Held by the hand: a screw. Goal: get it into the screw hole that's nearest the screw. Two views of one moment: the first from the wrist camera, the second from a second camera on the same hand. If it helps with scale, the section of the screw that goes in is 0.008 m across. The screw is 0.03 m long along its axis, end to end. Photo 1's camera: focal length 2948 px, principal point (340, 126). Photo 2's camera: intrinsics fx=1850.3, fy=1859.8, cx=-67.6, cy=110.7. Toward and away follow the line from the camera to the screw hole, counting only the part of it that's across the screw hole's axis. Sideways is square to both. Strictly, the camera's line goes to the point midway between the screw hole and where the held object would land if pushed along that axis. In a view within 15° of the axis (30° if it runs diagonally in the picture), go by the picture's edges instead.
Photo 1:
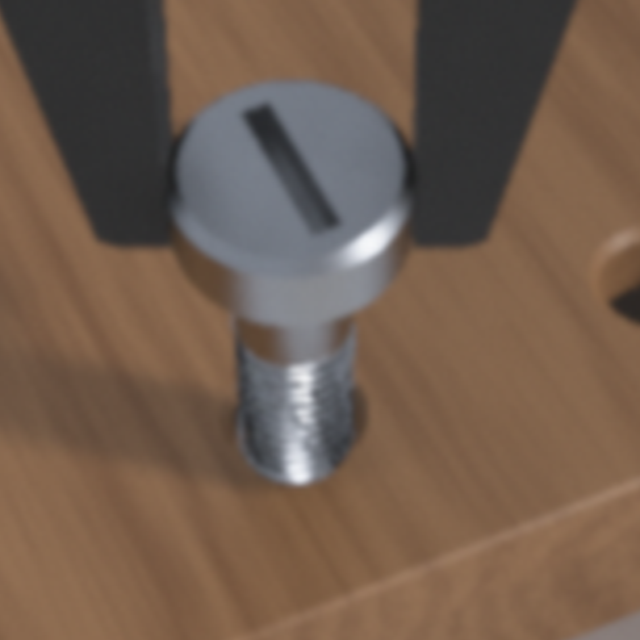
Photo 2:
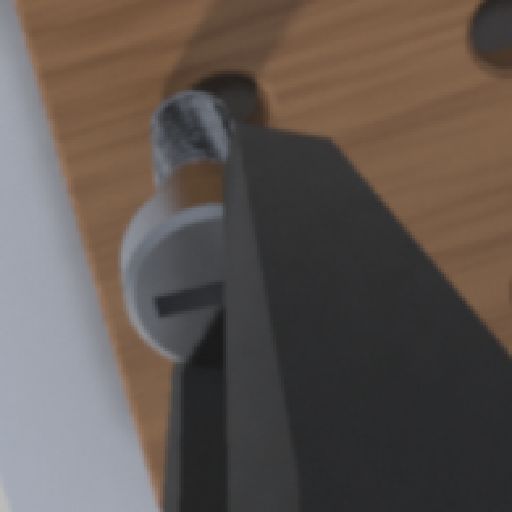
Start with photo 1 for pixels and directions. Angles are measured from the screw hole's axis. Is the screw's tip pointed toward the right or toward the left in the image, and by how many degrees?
Toward the left, 2°
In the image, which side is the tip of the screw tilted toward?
Left
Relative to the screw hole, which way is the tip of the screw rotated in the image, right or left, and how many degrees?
Left, 2 degrees
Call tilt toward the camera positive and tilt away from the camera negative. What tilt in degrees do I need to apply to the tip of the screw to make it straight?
+9°
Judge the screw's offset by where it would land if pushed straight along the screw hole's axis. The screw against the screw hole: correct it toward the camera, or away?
away
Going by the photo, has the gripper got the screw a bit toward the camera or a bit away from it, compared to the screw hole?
A bit toward the camera, 4 mm.
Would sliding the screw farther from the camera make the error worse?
No
